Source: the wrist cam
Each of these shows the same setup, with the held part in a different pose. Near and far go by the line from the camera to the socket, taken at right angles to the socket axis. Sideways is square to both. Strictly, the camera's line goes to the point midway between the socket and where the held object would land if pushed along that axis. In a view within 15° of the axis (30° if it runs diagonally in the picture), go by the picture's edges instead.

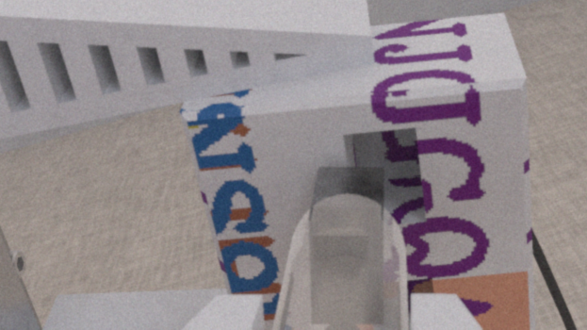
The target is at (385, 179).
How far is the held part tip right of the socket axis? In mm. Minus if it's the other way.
-4.2
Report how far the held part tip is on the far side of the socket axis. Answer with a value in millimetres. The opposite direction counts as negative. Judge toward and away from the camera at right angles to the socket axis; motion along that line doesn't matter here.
4.2

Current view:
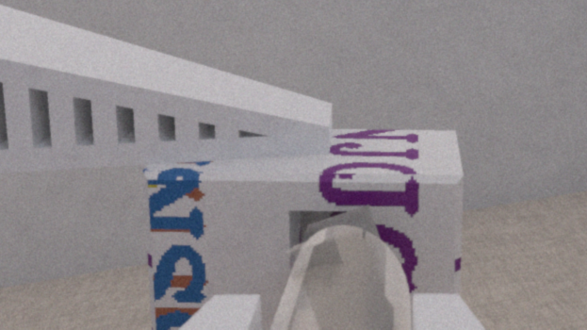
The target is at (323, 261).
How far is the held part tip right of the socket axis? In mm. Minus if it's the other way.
4.2
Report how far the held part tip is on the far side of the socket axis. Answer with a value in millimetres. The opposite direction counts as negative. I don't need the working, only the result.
-2.8

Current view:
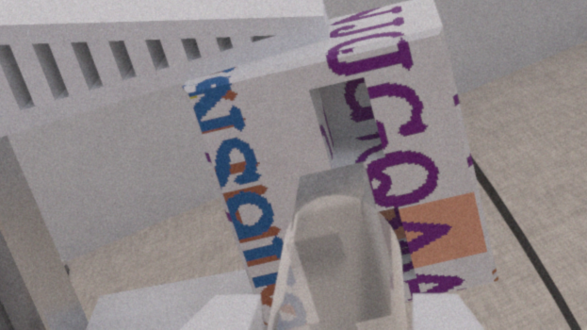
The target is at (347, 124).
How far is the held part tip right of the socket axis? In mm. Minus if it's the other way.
0.2
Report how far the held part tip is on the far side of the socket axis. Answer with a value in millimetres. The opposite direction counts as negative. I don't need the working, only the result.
-0.1

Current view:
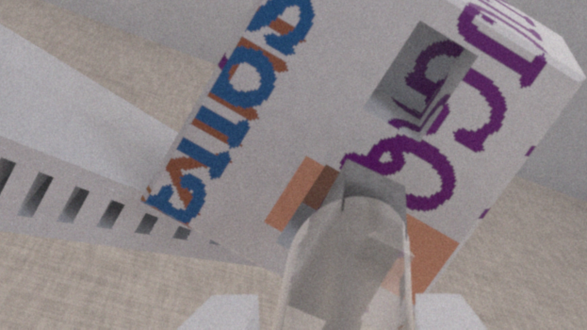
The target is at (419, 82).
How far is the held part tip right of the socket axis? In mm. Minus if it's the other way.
-6.6
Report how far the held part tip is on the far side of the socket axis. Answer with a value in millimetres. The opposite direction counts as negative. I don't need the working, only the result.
15.7

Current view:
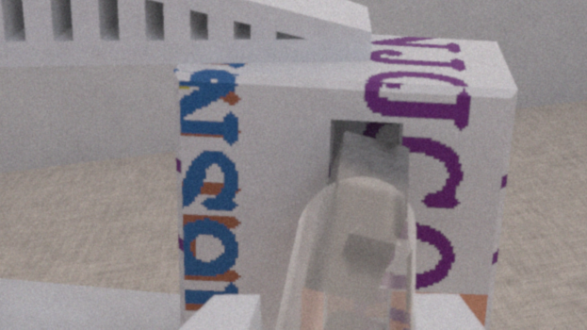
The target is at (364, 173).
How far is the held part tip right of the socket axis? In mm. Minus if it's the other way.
-0.2
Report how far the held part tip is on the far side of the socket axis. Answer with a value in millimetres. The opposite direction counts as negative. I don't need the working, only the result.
0.2

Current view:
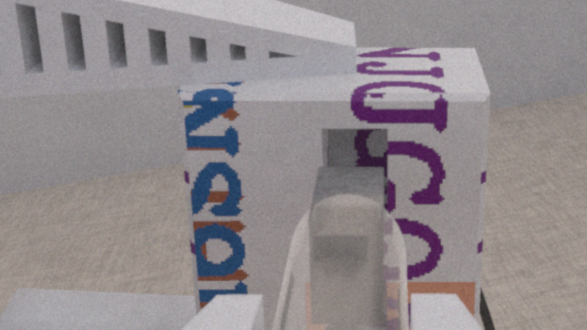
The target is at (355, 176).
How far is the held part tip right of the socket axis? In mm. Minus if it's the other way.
0.0
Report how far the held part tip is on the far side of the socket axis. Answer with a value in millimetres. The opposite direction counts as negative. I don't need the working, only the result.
0.0

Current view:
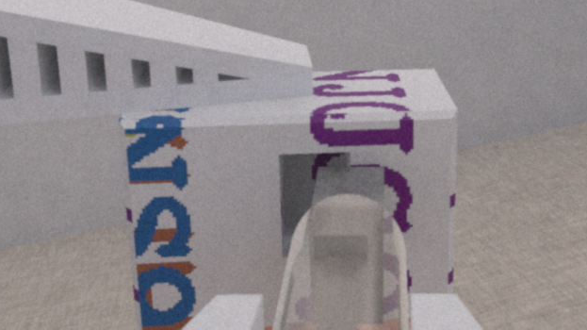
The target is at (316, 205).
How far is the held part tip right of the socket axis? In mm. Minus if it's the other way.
4.6
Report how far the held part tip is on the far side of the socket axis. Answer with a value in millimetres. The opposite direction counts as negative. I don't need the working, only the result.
0.3

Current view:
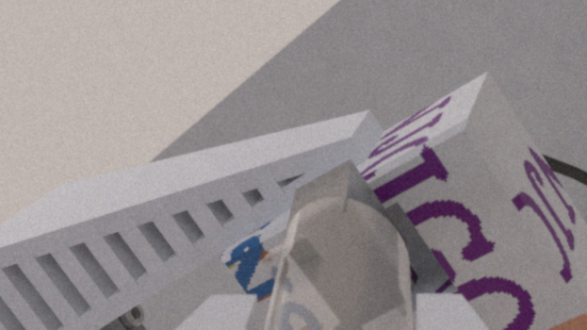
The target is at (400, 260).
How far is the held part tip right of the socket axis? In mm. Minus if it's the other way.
-8.5
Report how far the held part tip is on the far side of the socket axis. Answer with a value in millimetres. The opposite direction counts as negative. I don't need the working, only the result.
-4.8
